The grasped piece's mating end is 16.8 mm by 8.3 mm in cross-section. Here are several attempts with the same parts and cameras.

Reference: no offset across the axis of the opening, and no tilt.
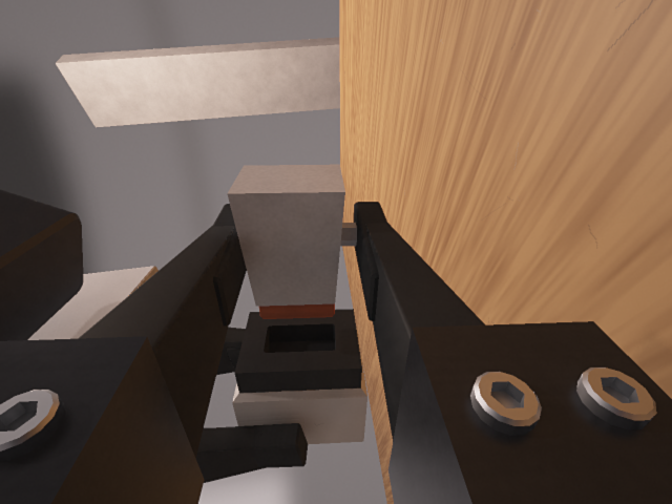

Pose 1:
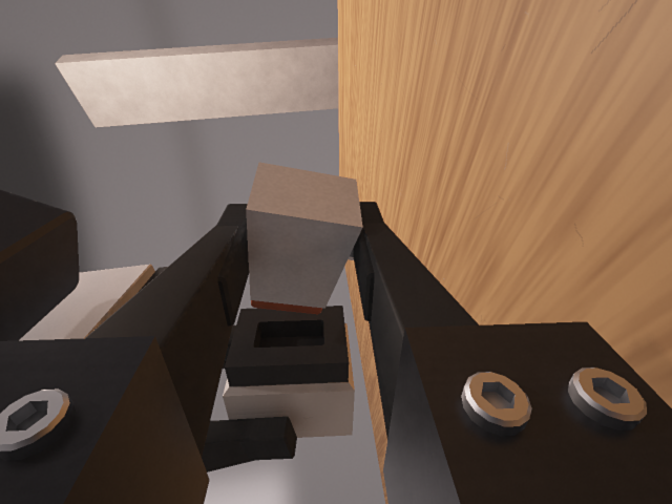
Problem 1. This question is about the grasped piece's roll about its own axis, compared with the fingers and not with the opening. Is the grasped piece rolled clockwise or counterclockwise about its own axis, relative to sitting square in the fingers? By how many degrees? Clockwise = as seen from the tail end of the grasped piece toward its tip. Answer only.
clockwise, 1°

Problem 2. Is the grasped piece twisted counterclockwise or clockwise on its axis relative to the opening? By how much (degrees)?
0°

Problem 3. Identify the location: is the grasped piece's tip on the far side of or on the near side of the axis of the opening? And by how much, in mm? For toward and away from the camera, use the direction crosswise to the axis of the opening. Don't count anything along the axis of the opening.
far side, 2 mm

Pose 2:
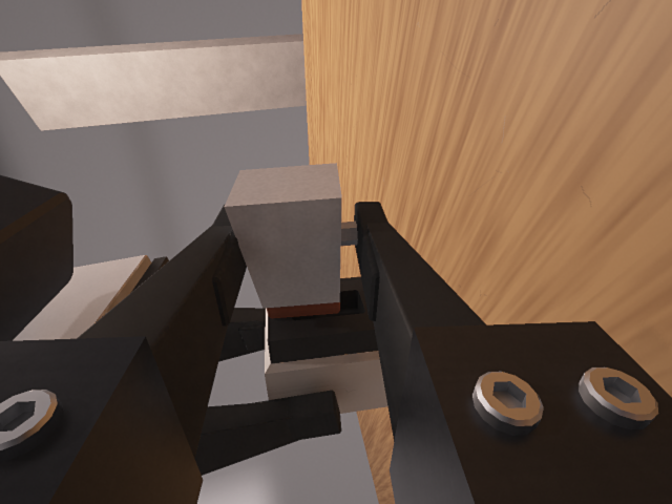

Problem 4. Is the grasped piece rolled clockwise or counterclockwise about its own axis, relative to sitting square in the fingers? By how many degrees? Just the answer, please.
0°

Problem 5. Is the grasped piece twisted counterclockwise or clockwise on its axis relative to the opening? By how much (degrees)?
clockwise, 6°

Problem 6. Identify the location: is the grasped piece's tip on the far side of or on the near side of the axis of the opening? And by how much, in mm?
near side, 1 mm

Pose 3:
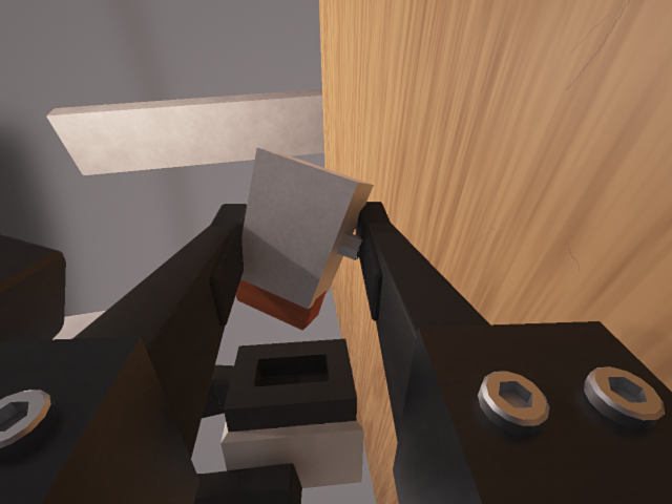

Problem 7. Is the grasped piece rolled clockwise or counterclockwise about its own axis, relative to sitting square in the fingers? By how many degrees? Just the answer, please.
clockwise, 20°

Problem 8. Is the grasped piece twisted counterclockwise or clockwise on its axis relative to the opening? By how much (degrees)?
clockwise, 24°

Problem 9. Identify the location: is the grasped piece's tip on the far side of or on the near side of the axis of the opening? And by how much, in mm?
0 mm

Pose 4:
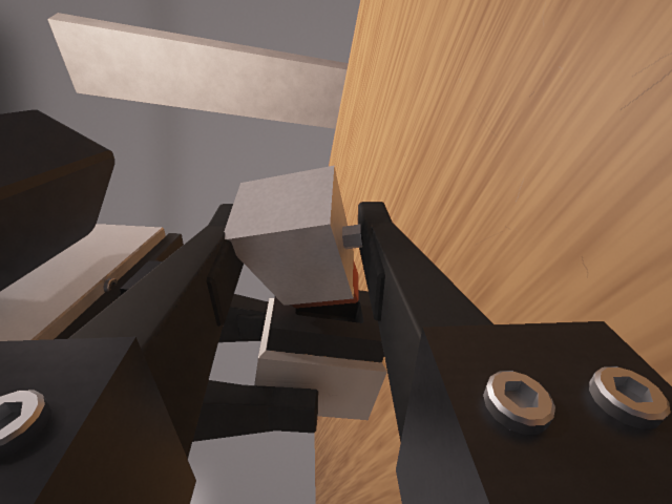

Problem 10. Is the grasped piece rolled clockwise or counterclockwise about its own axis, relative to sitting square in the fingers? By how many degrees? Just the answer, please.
clockwise, 5°

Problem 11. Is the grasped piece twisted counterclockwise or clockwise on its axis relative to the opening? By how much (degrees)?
clockwise, 6°

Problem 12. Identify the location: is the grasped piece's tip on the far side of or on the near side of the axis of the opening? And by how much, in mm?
0 mm

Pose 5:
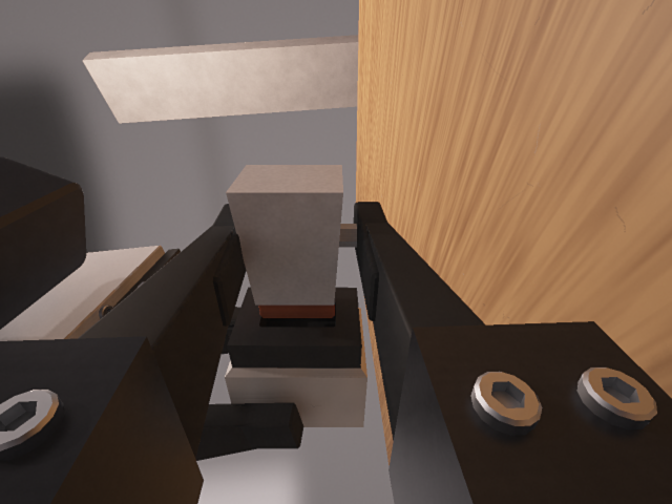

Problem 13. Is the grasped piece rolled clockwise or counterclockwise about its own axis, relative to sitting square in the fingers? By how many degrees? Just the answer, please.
clockwise, 3°

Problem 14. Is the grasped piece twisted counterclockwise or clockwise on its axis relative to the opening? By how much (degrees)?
0°

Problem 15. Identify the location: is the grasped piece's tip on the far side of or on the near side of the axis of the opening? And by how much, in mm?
0 mm

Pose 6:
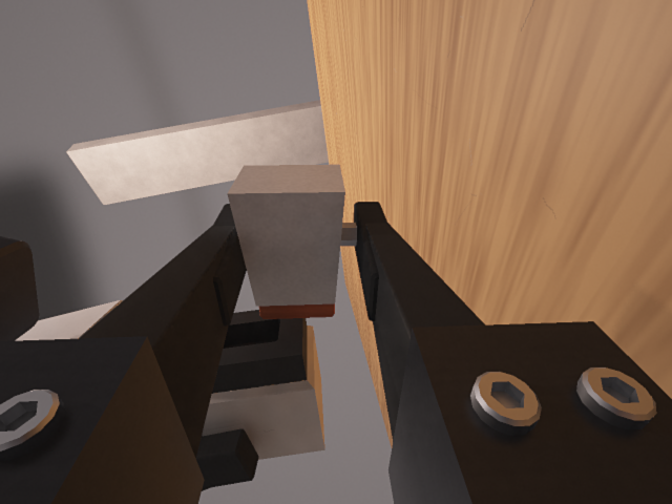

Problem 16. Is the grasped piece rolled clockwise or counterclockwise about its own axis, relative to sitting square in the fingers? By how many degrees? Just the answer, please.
0°

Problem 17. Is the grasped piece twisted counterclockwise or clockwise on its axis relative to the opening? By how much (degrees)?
clockwise, 2°

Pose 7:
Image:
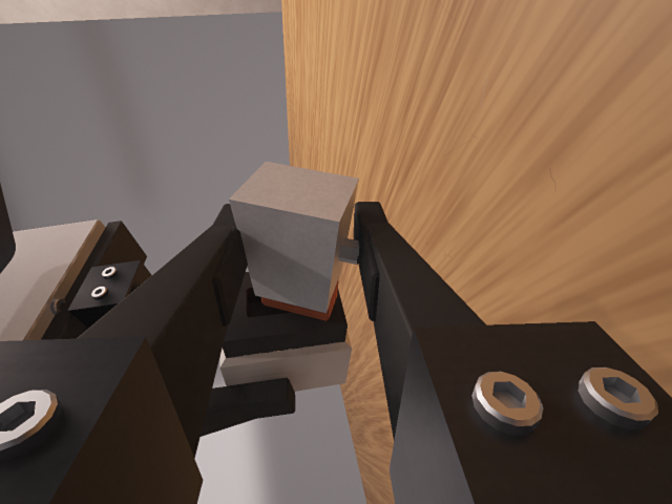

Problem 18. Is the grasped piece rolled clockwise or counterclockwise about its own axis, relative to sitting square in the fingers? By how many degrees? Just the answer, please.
clockwise, 18°

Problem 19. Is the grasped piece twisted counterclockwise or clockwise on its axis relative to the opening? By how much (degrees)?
clockwise, 26°

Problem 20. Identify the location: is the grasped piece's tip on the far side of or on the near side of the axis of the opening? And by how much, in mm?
near side, 2 mm
